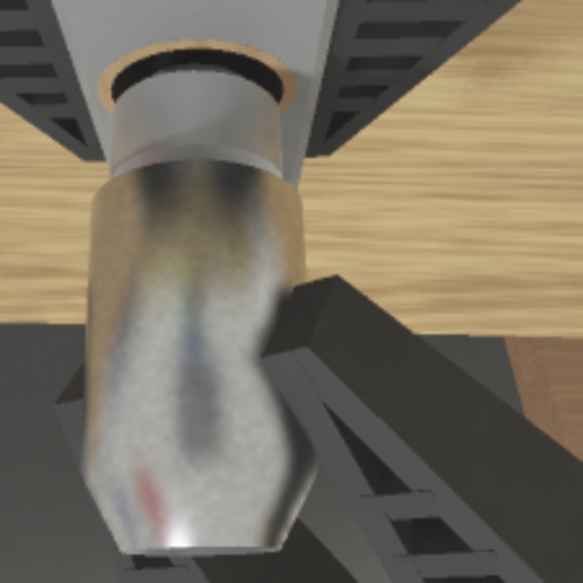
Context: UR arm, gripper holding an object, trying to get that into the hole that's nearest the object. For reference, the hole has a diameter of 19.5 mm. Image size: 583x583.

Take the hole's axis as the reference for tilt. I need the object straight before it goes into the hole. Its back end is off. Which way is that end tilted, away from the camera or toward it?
Toward the camera.
